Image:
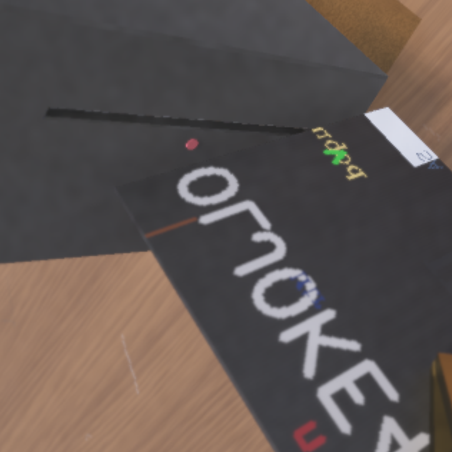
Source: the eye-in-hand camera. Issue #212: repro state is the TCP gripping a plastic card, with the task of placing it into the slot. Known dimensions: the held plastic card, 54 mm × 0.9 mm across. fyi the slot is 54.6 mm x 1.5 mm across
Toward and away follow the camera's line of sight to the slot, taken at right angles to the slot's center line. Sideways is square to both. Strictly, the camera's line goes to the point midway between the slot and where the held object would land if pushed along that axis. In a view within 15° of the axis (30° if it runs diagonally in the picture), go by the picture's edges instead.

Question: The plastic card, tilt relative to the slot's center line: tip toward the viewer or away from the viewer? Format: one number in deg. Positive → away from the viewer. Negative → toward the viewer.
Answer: -4
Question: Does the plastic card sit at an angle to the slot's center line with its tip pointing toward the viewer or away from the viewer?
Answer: Toward
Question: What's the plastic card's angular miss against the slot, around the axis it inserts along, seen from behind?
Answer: 18 degrees counterclockwise
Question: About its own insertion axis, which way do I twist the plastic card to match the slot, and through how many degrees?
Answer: Clockwise, through 18 degrees.
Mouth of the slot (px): (201, 125)
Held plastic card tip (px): (270, 142)
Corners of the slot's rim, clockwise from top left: (55, 109), (310, 129), (306, 136), (50, 118)
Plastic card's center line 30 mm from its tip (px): (389, 287)
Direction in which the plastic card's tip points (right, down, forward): [-0.58, -0.61, 0.54]
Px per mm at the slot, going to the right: 6.2
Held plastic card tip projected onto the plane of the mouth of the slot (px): (239, 106)
